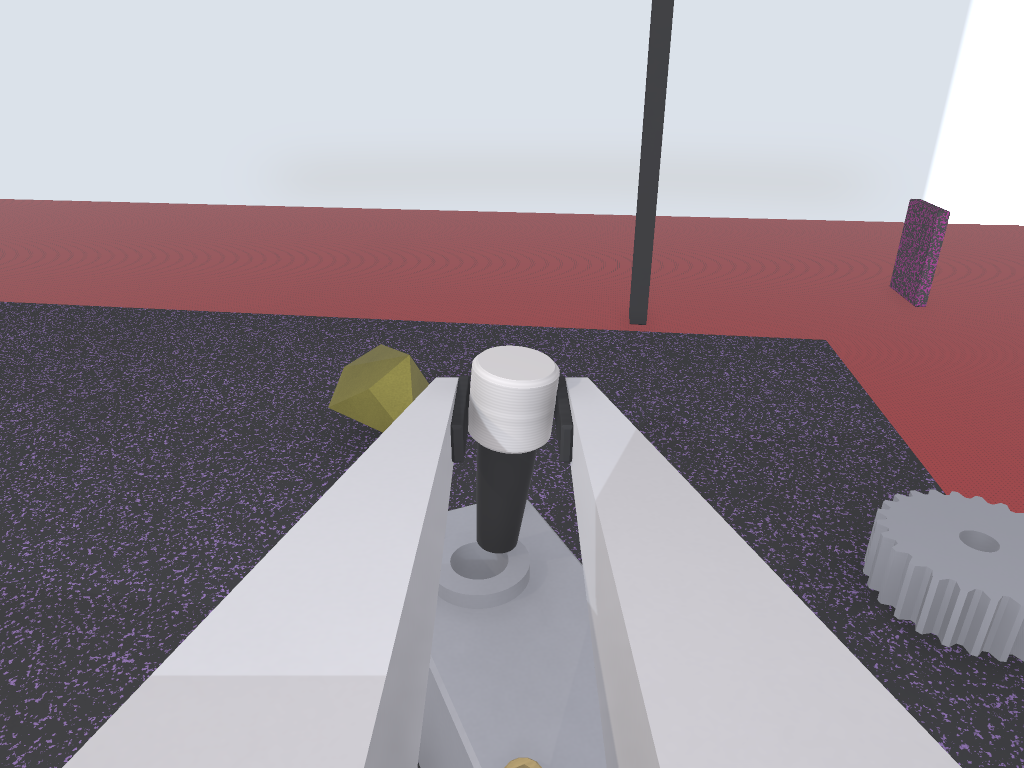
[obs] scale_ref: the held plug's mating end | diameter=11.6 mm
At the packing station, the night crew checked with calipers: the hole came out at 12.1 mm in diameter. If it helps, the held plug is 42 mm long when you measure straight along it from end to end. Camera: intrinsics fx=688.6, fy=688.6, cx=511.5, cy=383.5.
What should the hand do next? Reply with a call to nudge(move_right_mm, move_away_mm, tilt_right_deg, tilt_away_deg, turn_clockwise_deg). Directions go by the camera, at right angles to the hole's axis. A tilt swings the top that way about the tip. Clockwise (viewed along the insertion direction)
nudge(-3.8, -4.3, -5, 4, 0)
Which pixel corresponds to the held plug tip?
(496, 539)
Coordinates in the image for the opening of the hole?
(479, 560)
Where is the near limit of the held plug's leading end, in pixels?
(497, 553)
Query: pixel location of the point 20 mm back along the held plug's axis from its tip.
(505, 461)
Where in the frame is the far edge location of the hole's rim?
(479, 541)
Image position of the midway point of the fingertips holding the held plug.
(511, 391)
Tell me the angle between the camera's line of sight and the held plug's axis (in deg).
49
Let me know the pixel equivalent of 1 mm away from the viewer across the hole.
3.1
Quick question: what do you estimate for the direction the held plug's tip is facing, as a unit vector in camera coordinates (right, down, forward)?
[-0.10, 0.88, 0.47]
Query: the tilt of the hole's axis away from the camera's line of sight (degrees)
51
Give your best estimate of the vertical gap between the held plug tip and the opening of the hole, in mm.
1.9
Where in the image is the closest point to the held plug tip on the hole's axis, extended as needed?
(479, 552)
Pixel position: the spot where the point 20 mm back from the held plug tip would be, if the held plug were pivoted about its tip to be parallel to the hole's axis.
(496, 457)
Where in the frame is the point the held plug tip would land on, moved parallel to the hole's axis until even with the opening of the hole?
(497, 546)
